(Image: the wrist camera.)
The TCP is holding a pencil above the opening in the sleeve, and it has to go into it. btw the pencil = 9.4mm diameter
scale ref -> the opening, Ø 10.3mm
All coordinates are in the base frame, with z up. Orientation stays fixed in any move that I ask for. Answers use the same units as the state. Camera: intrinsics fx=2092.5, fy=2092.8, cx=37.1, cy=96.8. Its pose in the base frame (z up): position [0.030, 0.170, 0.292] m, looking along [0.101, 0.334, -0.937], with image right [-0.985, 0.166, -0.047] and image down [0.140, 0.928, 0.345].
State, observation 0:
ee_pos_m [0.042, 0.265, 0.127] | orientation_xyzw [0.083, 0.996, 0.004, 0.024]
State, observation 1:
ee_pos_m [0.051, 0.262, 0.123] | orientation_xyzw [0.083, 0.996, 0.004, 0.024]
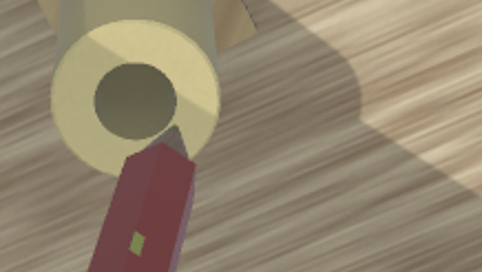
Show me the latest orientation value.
[0.083, 0.996, 0.004, 0.024]
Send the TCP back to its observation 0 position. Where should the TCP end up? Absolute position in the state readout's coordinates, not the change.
[0.042, 0.265, 0.127]
